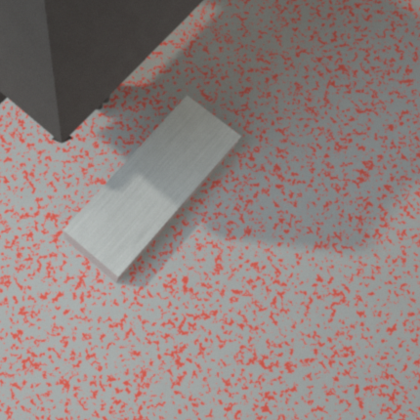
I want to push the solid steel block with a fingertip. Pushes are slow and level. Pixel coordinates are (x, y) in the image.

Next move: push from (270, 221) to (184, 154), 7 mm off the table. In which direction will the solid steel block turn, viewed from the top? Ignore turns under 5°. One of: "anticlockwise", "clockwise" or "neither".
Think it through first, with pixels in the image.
In the image, it goes mostly left.
The center of mass is at (151, 188).
The push's line passes above the center of mass.
Pushing left, above the center of mass, turns it counterclockwise.
Answer: anticlockwise
